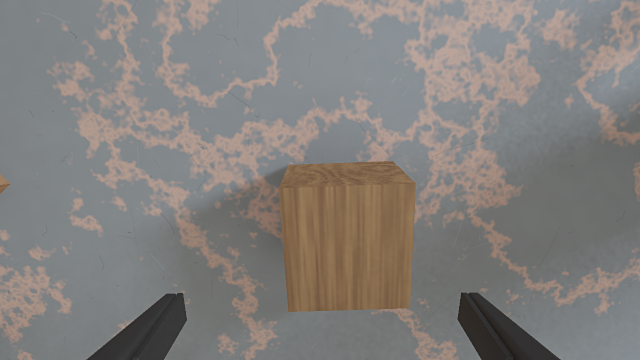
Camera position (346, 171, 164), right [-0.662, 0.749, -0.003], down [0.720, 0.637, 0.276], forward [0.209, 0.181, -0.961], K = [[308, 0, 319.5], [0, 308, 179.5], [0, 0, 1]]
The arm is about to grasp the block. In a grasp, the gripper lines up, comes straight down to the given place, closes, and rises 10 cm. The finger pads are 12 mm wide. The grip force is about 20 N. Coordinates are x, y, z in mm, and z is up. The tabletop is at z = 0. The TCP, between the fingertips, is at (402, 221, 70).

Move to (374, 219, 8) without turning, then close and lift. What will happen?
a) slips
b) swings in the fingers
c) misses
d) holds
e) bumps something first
d

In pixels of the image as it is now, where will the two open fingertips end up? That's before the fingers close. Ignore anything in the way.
(260, 194) and (445, 193)
